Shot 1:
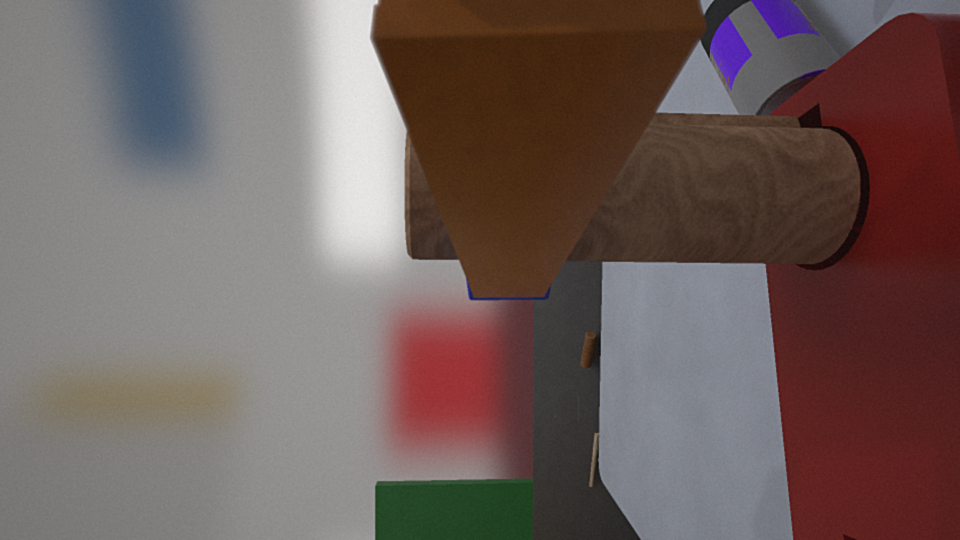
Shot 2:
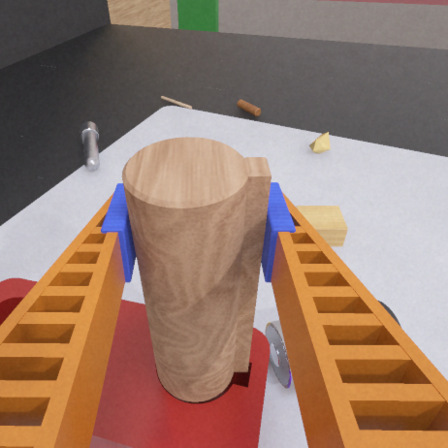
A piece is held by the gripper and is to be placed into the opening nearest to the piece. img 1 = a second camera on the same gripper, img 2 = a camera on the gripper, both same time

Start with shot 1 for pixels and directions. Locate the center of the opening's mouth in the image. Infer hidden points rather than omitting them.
(814, 199)

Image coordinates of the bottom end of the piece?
(814, 197)

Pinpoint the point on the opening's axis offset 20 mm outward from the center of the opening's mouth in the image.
(742, 198)

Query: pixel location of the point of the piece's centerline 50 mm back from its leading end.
(628, 194)

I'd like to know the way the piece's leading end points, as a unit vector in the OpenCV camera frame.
[1.00, 0.01, 0.06]

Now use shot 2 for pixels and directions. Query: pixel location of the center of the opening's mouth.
(196, 362)

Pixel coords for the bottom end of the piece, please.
(195, 363)

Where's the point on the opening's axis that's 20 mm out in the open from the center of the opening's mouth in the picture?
(195, 337)

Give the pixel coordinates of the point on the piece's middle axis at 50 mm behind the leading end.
(191, 294)

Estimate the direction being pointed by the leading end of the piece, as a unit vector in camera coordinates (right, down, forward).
[0.04, 0.77, 0.64]

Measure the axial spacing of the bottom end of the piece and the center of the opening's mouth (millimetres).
1 mm

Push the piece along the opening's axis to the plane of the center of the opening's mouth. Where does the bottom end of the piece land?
(195, 365)

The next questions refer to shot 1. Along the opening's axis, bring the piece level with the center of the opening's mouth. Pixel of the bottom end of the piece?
(819, 197)

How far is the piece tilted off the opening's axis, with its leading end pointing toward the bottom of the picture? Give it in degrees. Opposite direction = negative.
0

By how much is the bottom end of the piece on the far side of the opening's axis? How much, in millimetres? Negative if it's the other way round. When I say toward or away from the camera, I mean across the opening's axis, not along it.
-2

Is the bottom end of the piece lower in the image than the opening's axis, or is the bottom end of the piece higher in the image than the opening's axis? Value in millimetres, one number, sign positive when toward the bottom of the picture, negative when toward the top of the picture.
0

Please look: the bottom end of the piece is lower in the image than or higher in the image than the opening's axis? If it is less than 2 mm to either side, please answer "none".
none

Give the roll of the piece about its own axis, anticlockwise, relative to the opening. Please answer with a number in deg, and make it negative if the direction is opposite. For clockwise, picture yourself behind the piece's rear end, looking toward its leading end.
15

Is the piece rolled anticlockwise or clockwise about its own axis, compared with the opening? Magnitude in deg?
Anticlockwise, 15°
